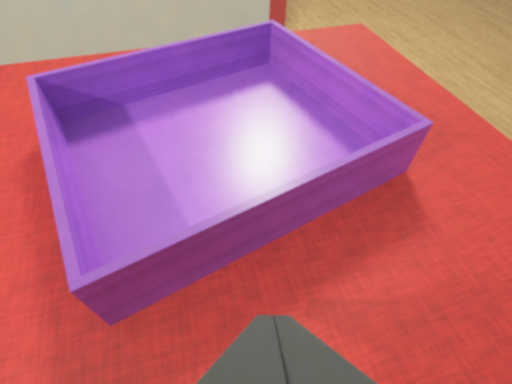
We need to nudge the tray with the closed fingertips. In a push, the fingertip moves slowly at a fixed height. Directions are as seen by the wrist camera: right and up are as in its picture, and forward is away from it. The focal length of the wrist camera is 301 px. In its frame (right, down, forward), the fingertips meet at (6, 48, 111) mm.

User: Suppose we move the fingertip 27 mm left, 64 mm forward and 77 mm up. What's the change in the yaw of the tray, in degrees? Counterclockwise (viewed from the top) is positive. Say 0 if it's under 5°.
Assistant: 0
